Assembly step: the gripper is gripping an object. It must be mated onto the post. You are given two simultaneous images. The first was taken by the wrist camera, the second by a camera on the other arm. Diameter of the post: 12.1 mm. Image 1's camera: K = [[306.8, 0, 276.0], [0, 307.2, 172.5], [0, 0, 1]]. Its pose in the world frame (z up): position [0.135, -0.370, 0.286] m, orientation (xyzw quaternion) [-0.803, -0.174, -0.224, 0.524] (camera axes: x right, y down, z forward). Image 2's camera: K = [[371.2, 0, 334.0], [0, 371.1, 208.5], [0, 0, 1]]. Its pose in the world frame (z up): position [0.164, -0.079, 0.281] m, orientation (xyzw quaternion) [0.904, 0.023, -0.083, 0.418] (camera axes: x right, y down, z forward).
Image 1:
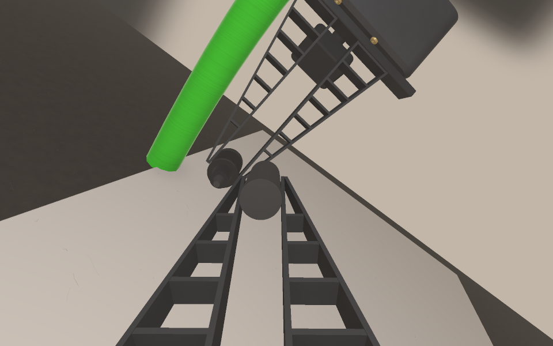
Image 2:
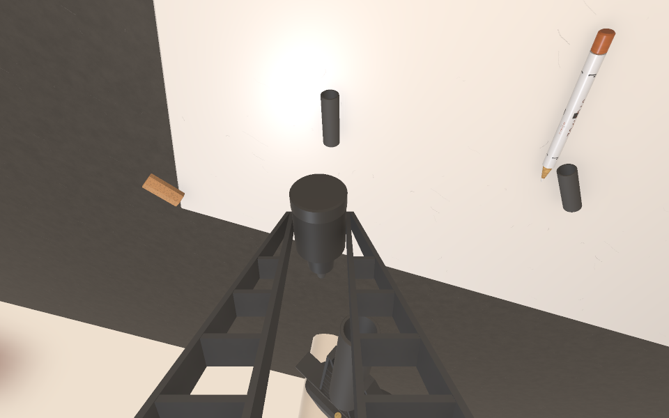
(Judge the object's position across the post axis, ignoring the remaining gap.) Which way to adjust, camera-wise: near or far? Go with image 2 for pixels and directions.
Far.
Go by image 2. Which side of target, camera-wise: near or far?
Near.
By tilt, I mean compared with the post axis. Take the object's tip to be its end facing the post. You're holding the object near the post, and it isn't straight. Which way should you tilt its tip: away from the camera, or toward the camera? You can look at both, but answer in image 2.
toward
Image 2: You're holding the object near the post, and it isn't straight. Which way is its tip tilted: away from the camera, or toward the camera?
away
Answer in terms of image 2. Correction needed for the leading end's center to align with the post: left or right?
left
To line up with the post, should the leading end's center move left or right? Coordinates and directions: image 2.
left
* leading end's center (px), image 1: (264, 175)
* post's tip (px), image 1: (216, 184)
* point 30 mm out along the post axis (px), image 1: (204, 206)
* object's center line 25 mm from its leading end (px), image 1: (263, 184)
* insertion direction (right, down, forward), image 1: [0.00, -0.30, 0.95]
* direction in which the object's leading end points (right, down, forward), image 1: [0.00, -0.17, 0.99]
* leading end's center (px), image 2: (360, 330)
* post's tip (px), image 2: (321, 274)
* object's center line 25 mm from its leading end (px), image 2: (352, 364)
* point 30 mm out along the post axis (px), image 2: (323, 312)
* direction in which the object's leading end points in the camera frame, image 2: [0.09, -0.78, -0.61]
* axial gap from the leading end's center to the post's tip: 3.6 mm
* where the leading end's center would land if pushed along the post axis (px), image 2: (360, 325)
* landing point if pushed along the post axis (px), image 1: (265, 173)
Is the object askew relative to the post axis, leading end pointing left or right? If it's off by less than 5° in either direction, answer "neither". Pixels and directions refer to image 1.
neither
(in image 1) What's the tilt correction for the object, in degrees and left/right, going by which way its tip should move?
2° left
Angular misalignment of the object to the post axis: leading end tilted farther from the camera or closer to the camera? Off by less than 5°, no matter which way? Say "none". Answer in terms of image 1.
farther
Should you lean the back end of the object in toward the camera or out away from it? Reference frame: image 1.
away
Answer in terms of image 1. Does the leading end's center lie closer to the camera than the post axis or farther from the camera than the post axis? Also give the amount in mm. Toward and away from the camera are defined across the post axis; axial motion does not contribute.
15.4 mm closer
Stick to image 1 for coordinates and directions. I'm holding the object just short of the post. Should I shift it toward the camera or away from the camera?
I should shift it away from the camera.
